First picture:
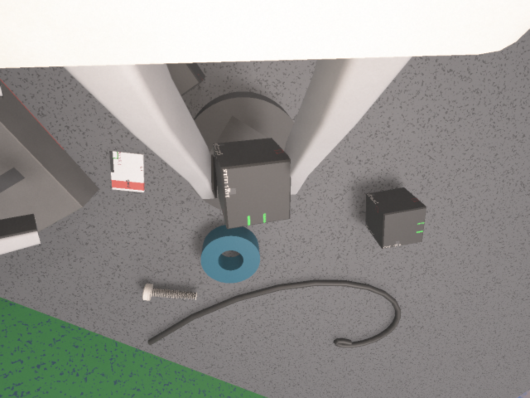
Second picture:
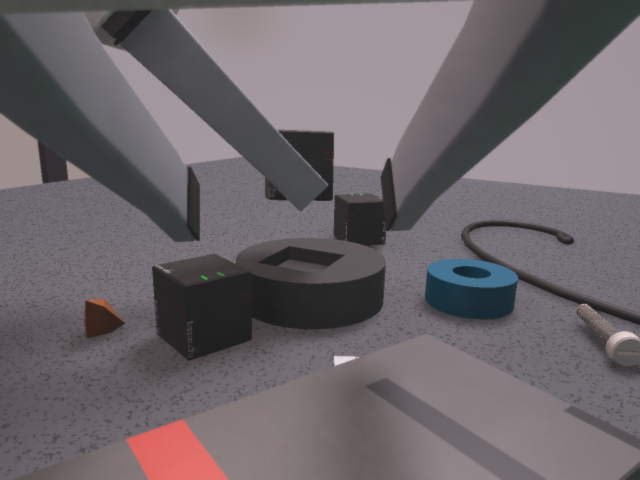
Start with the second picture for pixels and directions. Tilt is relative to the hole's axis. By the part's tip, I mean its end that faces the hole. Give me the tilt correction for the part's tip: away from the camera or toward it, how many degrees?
Away from the camera, 10°

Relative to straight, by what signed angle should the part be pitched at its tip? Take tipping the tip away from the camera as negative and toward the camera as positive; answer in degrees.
-10°

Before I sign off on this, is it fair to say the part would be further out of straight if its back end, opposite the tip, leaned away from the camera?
Yes

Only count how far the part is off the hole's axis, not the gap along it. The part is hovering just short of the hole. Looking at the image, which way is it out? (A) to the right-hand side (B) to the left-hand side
B

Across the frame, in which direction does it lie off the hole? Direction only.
left

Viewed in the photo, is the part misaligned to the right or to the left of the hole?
Left
